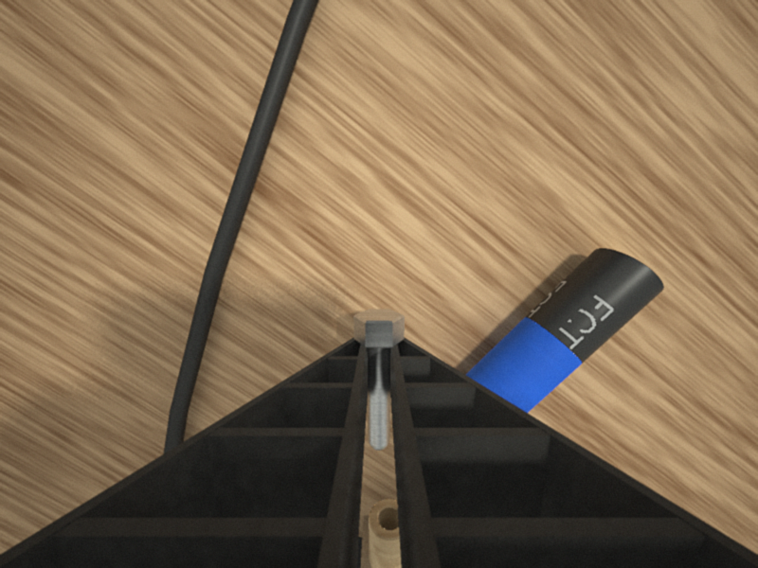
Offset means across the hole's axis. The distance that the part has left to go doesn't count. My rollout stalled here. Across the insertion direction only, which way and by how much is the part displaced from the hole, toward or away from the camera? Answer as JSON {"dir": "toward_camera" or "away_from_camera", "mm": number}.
{"dir": "toward_camera", "mm": 1.5}

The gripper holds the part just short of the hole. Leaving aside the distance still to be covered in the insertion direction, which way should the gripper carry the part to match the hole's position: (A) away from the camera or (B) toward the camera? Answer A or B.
A

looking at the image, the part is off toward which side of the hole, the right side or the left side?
the left side
